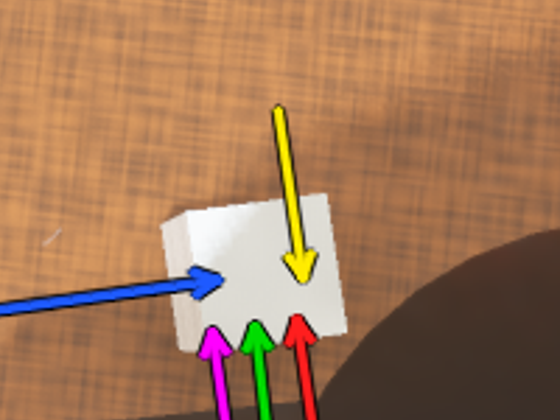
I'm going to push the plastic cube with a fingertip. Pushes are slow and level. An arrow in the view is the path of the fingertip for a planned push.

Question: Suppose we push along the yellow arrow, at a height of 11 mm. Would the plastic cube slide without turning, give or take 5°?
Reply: No.
